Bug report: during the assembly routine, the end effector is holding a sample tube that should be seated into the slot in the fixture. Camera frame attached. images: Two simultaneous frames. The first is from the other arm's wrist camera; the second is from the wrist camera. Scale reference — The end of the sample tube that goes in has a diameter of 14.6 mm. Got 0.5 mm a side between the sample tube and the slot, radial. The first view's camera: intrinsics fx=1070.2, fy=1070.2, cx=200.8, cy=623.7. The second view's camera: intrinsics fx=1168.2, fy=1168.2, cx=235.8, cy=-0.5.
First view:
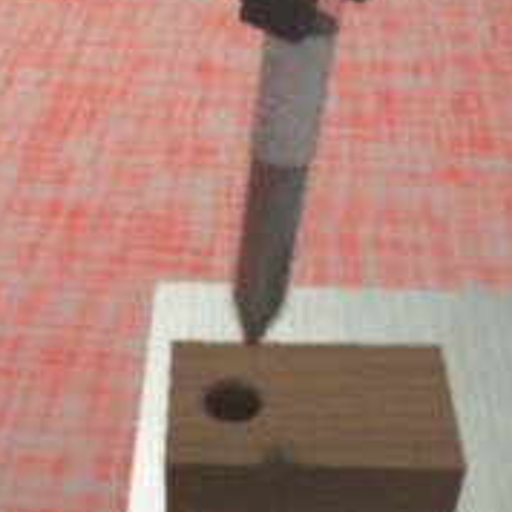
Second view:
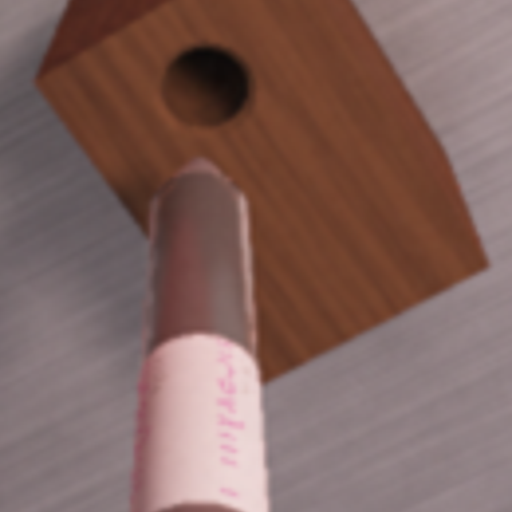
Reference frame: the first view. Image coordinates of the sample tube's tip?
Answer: (251, 345)
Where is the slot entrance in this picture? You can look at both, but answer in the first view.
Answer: (232, 400)
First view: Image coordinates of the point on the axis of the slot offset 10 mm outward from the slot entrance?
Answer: (233, 369)
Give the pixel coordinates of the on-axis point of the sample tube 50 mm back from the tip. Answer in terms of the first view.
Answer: (282, 148)
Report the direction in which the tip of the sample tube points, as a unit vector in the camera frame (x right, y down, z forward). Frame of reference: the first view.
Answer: [-0.09, 0.62, 0.78]
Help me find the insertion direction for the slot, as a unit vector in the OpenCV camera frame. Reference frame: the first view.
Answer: [-0.01, 0.64, 0.77]
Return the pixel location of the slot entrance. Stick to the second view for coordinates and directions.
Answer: (204, 91)
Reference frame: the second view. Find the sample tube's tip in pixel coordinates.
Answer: (198, 166)
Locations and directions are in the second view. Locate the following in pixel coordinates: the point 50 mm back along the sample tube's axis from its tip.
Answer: (198, 382)
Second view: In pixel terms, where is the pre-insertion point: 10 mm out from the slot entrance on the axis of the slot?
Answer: (203, 114)
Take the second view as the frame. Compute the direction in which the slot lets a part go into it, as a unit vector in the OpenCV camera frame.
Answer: [0.00, -0.32, 0.95]
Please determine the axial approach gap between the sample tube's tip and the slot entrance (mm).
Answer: 19.5 mm
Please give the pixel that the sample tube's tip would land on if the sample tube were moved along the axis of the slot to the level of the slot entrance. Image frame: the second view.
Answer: (202, 116)
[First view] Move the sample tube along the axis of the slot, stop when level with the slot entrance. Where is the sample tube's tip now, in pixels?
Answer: (247, 408)
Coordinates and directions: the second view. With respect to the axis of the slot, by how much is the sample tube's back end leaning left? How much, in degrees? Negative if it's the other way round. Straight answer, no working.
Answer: -2
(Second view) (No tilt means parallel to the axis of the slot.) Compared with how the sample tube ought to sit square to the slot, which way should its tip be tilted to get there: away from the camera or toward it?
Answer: Away from the camera
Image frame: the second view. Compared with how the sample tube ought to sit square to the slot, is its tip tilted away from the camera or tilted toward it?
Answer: Toward it
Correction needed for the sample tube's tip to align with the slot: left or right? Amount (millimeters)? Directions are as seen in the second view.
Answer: right, 0.2 mm
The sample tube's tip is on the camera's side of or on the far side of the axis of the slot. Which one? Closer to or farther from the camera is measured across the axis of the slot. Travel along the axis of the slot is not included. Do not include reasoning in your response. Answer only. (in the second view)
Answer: far side
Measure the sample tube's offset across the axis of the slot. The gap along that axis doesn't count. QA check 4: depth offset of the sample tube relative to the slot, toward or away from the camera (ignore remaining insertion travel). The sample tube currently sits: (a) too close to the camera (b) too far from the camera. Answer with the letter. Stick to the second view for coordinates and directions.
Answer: b
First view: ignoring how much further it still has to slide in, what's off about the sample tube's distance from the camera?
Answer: it's too close
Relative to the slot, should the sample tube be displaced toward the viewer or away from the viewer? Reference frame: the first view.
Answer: Away from the viewer
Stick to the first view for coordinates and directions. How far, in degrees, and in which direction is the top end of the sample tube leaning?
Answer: 5° to the right
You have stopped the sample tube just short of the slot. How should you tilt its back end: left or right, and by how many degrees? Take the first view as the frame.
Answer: Left, 5°
